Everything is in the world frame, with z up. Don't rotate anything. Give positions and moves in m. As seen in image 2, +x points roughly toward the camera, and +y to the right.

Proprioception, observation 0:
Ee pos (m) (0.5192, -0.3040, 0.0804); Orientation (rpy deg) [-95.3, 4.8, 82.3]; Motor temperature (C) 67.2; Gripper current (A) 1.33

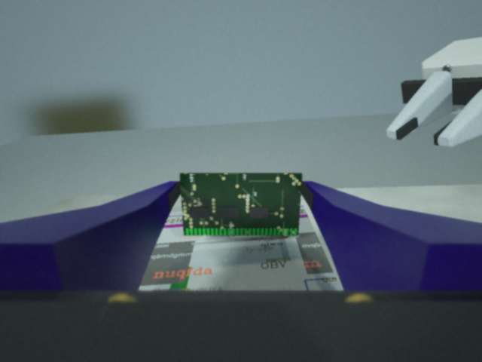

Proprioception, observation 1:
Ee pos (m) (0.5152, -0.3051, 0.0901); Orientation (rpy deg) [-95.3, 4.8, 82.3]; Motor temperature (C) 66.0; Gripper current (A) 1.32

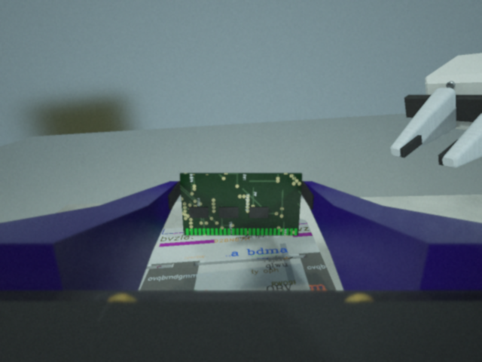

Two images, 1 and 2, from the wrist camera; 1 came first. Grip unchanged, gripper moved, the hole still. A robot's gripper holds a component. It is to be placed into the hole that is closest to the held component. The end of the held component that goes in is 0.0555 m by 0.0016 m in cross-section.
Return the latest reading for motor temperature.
66.0 C
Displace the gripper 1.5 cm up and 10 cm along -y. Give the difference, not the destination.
(0.0000, -0.1000, 0.0150)
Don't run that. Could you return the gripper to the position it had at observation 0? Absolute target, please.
(0.5192, -0.3040, 0.0804)
